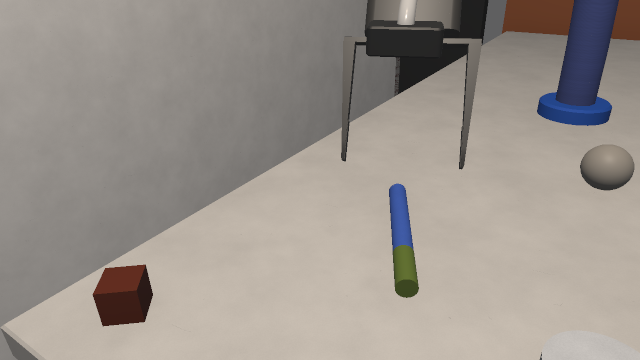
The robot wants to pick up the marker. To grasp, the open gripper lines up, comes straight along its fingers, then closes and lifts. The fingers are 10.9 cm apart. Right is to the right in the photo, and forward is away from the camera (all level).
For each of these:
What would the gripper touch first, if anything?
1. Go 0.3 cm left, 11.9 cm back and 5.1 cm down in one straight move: The table
